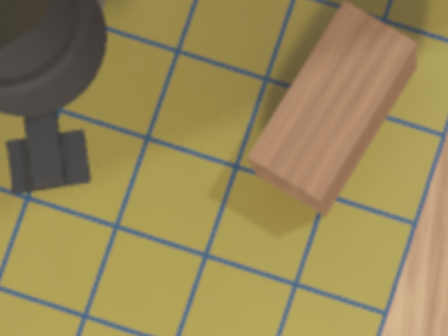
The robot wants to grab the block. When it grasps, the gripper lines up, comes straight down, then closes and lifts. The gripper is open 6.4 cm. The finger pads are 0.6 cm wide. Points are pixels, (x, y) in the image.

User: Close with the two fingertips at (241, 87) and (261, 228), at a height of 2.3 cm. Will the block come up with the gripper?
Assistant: No
